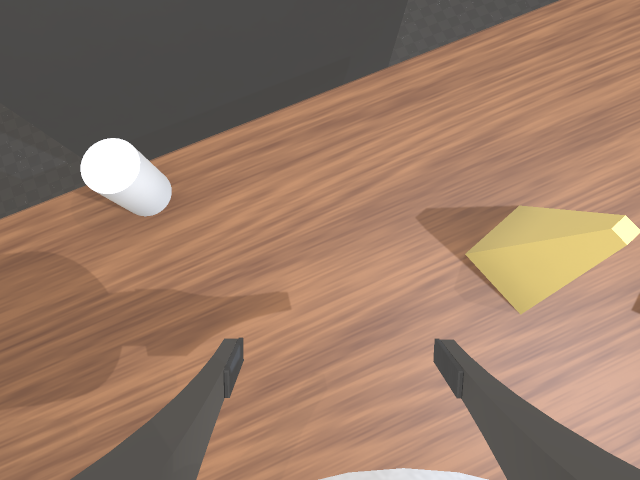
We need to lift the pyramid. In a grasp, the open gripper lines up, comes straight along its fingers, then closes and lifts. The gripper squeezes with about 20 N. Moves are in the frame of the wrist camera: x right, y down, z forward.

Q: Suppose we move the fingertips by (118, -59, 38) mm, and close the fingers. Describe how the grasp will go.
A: It slips out as the fingers close.

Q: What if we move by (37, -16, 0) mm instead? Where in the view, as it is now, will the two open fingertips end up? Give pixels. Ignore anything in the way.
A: (341, 308) and (530, 308)

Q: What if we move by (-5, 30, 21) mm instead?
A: (240, 404) and (407, 404)
